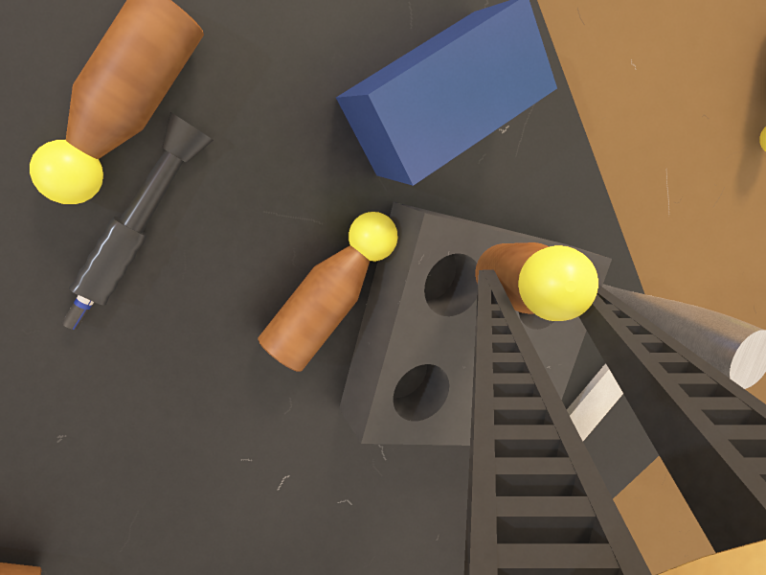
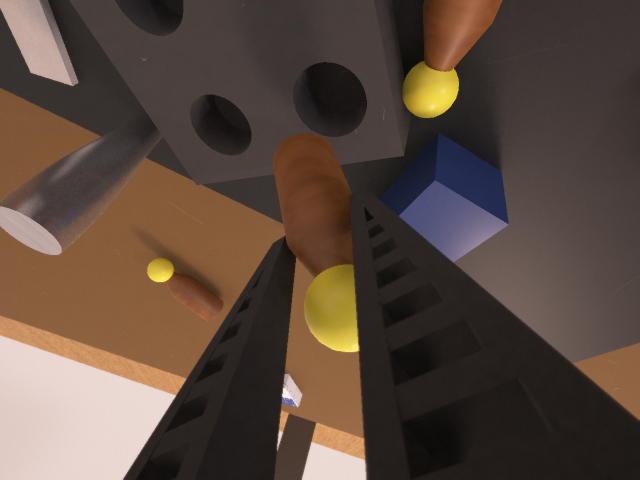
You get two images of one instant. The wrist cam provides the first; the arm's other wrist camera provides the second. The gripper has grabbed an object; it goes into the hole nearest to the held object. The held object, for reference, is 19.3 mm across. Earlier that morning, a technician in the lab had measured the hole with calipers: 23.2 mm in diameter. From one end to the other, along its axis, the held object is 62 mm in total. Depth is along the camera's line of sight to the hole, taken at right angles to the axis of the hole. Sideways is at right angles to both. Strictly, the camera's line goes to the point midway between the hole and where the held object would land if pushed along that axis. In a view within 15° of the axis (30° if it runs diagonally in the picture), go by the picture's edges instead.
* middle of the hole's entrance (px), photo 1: (453, 285)
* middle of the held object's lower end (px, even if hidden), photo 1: (504, 272)
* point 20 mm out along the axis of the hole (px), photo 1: (485, 303)
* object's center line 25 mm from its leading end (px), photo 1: (524, 276)
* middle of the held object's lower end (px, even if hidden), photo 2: (304, 161)
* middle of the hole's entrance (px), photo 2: (329, 102)
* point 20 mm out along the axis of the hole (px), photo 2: (310, 136)
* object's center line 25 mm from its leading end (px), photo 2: (319, 215)
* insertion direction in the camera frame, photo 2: [0.26, -0.72, 0.65]
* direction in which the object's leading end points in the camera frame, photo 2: [-0.19, -0.72, 0.67]
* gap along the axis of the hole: 15 mm
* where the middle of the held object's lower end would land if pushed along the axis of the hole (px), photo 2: (317, 136)
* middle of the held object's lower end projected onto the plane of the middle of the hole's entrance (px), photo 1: (479, 261)

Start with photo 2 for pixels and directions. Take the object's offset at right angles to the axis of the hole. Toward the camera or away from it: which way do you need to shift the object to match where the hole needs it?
Toward

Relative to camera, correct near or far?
Near

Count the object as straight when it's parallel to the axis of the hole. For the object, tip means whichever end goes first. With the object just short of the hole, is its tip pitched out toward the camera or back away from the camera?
Back away from the camera

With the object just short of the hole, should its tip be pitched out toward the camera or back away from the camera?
Out toward the camera

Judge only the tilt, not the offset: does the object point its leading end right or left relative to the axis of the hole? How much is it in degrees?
23 degrees left

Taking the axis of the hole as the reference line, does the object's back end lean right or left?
right
